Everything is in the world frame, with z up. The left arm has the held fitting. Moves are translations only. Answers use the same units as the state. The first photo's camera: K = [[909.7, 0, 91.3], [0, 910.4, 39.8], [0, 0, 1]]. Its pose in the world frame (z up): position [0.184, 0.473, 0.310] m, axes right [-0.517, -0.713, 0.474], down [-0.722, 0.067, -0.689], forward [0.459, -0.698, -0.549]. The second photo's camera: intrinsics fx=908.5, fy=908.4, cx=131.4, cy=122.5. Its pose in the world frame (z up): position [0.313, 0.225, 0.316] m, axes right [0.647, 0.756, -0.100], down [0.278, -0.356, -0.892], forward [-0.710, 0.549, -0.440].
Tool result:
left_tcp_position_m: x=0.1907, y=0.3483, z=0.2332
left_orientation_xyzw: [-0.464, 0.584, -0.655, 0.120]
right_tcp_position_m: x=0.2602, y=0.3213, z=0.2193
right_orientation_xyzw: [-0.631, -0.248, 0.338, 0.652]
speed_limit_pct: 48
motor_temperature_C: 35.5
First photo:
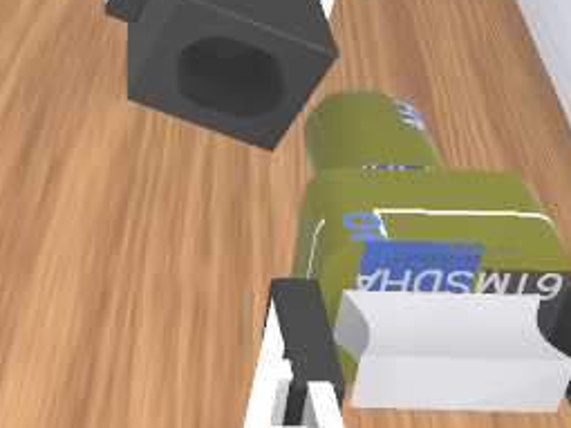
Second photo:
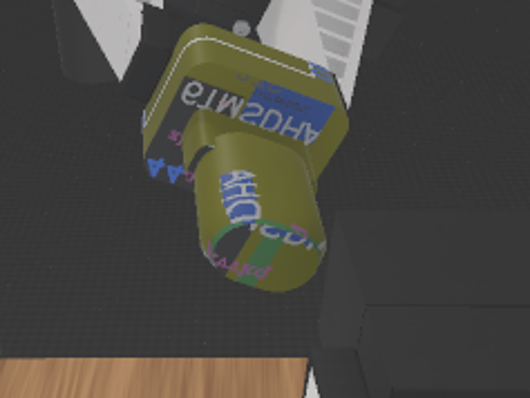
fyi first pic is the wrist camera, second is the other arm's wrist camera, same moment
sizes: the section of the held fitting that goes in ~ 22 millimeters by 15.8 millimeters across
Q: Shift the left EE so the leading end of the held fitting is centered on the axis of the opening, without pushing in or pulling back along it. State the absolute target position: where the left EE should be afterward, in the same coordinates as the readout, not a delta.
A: x=0.2072, y=0.3677, z=0.2286
